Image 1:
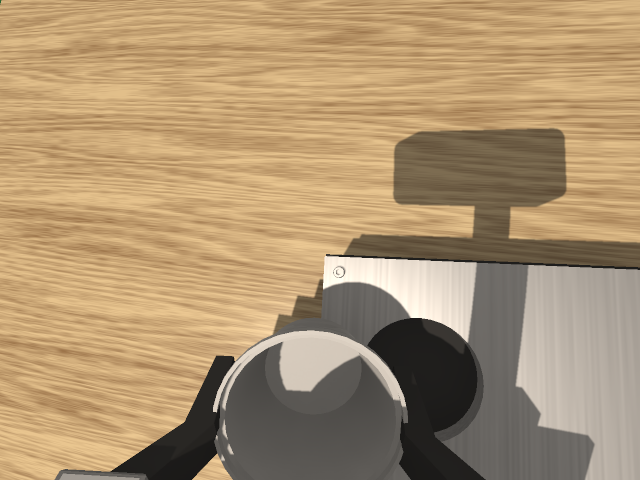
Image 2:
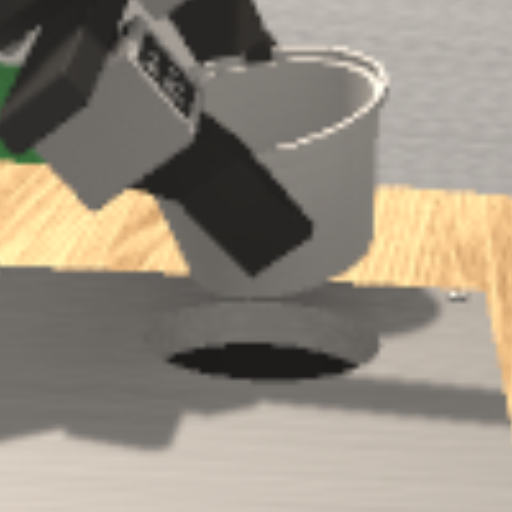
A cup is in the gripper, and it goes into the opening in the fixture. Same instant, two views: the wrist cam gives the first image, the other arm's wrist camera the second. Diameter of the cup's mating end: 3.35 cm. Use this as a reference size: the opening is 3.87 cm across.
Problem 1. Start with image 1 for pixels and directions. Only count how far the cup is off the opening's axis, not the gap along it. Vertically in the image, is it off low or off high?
High
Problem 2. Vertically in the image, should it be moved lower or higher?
Lower
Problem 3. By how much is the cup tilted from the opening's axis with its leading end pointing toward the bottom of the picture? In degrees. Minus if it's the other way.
-13
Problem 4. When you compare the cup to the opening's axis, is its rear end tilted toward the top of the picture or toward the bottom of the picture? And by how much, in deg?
13° down
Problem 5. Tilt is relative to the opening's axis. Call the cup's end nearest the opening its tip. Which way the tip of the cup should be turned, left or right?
It should be turned to the right.
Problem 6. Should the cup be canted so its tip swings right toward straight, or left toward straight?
Right
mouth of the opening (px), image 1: (419, 379)
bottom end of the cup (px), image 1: (313, 367)
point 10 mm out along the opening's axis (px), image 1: (422, 388)
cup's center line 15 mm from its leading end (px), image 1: (311, 392)
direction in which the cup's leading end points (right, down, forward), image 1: [0.01, -0.09, 1.00]
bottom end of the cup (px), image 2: (281, 250)
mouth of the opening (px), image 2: (262, 338)
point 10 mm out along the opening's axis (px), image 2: (265, 280)
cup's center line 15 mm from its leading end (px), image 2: (266, 176)
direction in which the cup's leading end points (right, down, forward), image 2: [0.10, 0.80, 0.60]
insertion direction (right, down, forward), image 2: [-0.10, 0.91, 0.41]
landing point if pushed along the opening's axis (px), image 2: (279, 277)
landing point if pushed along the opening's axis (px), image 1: (316, 363)
